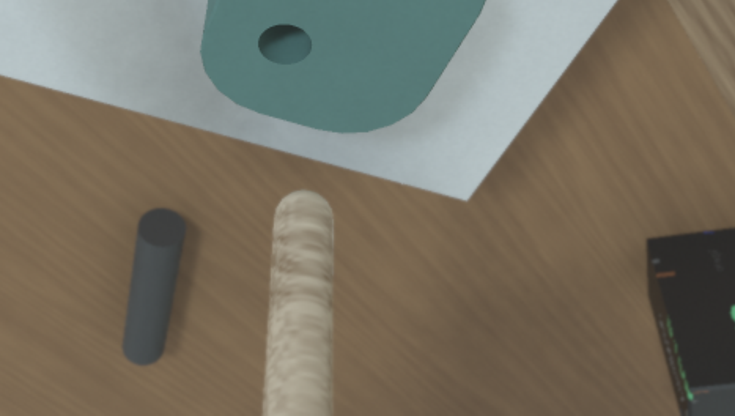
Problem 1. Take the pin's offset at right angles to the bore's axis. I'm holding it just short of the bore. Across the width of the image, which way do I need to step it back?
To the left.

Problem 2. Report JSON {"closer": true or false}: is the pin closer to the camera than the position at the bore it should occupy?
{"closer": false}
